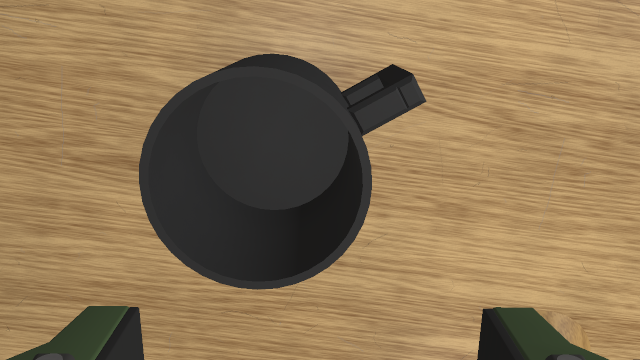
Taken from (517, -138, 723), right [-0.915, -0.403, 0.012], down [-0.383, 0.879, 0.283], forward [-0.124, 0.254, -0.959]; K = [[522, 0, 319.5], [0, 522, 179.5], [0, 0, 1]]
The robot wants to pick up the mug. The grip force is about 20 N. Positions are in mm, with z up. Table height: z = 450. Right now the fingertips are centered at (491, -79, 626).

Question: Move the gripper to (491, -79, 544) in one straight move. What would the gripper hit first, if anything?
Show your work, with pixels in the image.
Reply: Path of the gripper's tip: (311, 336) to (312, 208)
Height above the table: 176 mm to 94 mm
Nothing is in the way.
Answer: Nothing

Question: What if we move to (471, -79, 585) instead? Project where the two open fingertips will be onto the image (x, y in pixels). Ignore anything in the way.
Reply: (253, 282) and (499, 283)

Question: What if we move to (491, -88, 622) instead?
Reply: (160, 294) and (492, 295)

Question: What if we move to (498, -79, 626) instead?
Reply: (111, 324) and (450, 325)

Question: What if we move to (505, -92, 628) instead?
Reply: (93, 269) and (452, 271)

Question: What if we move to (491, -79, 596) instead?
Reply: (177, 272) and (445, 274)

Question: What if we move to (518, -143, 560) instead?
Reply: (195, 7) and (437, 10)
